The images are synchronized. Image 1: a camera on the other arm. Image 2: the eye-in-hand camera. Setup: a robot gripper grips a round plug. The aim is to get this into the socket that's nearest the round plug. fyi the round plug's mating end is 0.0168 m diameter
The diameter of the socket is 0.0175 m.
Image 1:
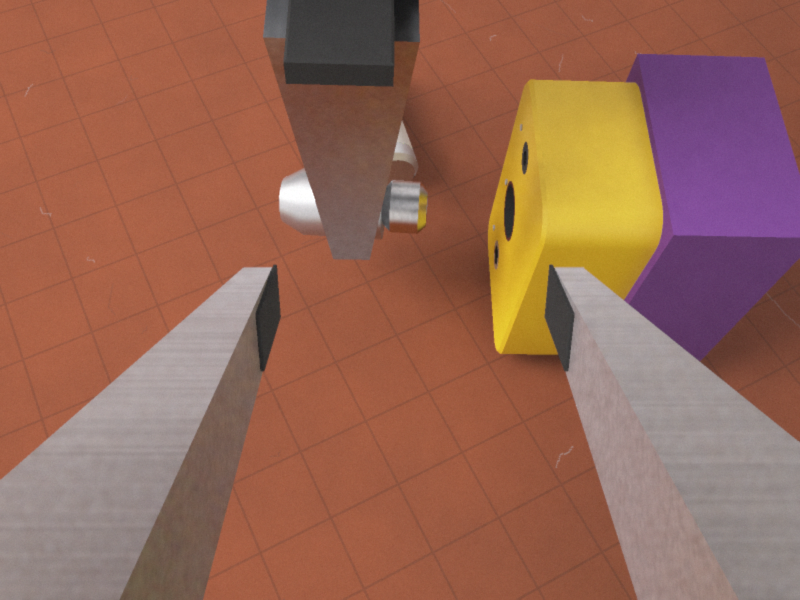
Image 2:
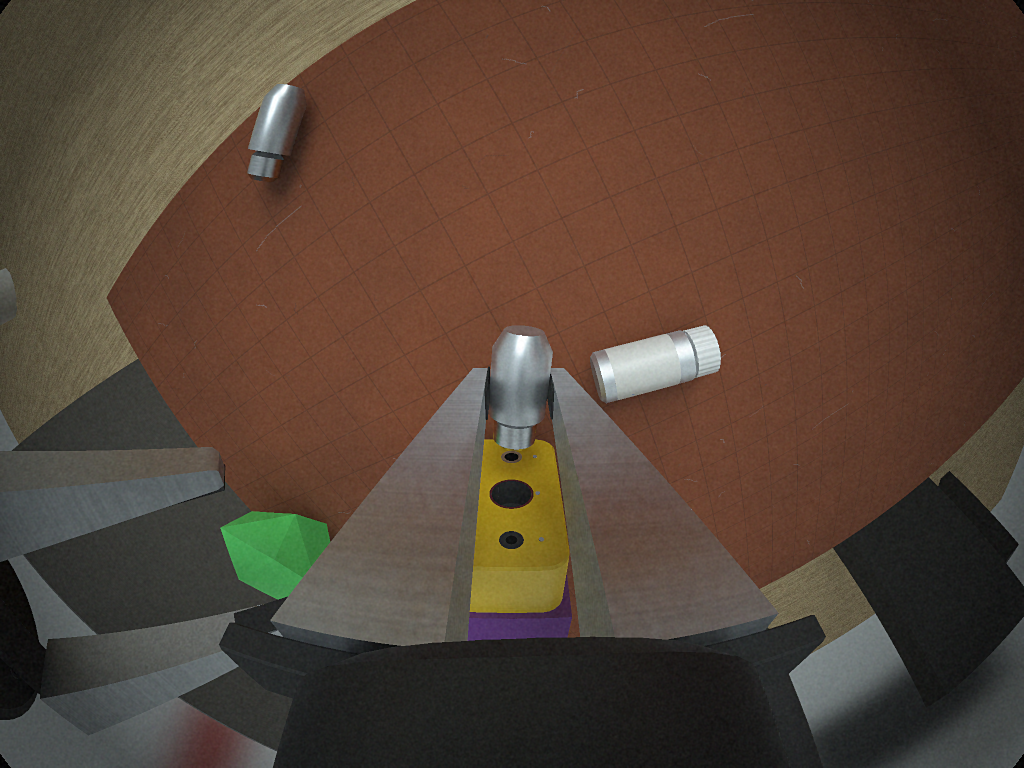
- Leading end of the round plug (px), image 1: (426, 208)
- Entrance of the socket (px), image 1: (509, 211)
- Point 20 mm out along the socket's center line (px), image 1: (447, 209)
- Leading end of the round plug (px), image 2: (513, 443)
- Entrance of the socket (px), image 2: (511, 493)
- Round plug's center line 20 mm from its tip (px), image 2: (517, 398)
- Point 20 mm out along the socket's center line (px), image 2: (511, 457)
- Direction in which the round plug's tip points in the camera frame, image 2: [-0.08, 0.92, 0.39]
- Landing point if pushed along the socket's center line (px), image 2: (513, 492)
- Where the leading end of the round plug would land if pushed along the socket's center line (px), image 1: (508, 210)

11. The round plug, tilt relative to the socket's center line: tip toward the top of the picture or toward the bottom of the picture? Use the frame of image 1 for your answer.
Down

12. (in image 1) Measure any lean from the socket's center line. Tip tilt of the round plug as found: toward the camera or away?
As found, the tip is tilted 5.1° toward the camera.

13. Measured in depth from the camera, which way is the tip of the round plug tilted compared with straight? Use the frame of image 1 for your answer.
Toward the camera
